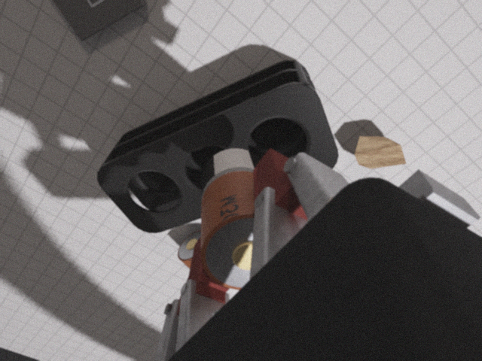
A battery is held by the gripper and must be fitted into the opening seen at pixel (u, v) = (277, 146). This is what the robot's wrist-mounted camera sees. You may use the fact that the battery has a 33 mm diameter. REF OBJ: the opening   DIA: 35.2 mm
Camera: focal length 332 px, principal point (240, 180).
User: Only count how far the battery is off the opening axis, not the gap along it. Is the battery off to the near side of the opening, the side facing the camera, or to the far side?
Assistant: near
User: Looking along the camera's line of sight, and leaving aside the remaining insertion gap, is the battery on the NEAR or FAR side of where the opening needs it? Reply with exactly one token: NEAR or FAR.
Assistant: NEAR
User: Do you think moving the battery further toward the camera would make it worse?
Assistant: Yes
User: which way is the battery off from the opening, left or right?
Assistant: left
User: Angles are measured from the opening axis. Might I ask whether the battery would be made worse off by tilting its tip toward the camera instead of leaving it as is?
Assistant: No
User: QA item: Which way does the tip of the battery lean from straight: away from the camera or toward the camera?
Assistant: The tip leans 9° away from the camera.
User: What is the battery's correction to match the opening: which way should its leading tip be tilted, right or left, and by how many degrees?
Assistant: Right, 8 degrees
